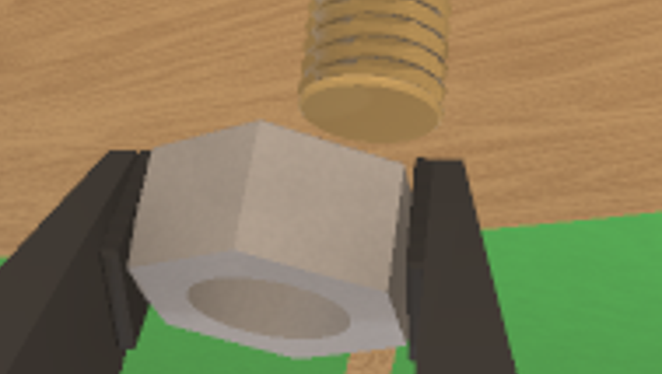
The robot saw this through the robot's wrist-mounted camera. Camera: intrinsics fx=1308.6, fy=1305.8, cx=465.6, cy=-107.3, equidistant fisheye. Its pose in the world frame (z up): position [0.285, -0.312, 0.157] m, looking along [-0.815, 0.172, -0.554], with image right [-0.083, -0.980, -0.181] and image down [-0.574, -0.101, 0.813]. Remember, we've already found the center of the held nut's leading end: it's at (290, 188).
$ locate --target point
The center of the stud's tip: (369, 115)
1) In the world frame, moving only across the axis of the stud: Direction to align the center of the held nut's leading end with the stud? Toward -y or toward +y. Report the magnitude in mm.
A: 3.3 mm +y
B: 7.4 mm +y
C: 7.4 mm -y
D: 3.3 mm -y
C
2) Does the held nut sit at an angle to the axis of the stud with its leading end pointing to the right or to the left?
Right
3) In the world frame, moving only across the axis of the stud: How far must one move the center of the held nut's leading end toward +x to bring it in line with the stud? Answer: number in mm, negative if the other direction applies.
-0.9
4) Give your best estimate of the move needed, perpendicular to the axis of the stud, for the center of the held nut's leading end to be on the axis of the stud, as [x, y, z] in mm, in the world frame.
[-0.9, -7.4, -1.0]
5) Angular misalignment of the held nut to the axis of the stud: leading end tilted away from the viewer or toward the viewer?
Away
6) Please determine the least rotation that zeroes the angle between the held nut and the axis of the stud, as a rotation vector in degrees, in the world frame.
[2, -4, -1]
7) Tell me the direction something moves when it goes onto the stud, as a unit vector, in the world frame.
[0.00, 0.13, -0.99]
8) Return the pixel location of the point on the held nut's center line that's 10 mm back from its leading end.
(274, 276)
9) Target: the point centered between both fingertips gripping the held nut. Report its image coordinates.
(288, 201)
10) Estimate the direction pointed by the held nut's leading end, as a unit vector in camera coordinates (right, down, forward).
[0.09, -0.77, 0.63]
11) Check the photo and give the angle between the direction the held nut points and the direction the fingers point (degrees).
29°
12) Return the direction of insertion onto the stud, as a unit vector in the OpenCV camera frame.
[0.05, -0.82, 0.57]
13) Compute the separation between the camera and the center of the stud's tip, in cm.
13.9 cm
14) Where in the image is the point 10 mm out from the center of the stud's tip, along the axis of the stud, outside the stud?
(361, 203)
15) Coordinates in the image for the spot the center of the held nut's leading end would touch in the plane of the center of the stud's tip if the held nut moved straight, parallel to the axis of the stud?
(299, 110)
